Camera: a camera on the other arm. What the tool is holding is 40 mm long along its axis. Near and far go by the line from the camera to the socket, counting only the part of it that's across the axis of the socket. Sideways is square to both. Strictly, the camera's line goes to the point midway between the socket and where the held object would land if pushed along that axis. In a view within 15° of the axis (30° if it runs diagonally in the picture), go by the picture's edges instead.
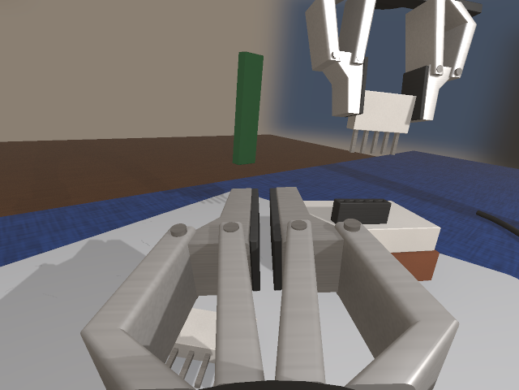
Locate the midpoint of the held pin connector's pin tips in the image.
(372, 153)
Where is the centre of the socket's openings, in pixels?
(363, 200)
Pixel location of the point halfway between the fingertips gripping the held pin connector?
(382, 118)
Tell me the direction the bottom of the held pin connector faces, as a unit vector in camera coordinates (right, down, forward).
[-0.09, 0.95, 0.29]
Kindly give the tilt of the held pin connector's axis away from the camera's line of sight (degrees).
82°
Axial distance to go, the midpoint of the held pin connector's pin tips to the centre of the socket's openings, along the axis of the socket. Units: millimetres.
34.6 mm
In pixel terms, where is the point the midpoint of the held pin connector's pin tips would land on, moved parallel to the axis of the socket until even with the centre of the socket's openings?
(362, 200)
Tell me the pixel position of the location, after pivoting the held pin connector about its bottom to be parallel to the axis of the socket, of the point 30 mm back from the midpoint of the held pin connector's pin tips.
(381, 108)
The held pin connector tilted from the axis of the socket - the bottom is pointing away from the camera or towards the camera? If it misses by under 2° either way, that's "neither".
neither
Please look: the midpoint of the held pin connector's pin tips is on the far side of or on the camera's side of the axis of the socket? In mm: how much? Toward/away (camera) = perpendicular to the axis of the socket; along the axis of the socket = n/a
Hard to tell from this view: probably between 8.0 mm to the camera's side and 3.0 mm to the far side. A closer look or another angle would help.
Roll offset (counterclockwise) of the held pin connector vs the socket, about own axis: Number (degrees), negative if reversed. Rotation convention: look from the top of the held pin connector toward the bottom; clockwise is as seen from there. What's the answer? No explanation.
0
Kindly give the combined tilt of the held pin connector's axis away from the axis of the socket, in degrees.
0°
